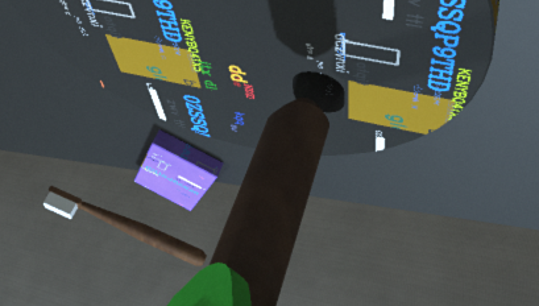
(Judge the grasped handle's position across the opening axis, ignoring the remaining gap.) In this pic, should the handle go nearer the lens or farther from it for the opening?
Farther

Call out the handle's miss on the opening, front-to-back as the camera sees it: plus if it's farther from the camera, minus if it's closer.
-8 mm

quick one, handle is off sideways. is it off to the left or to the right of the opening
to the left

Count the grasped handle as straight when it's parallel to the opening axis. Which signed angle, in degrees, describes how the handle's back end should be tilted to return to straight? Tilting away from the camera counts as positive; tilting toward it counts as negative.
+14.9°

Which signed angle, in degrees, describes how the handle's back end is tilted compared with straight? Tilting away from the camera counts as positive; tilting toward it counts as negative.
-14.9°

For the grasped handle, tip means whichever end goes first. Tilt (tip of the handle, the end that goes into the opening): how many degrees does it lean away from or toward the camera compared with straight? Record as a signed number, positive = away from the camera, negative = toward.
14.9°

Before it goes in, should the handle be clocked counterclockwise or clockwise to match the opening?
counterclockwise

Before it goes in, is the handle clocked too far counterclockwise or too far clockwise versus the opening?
clockwise
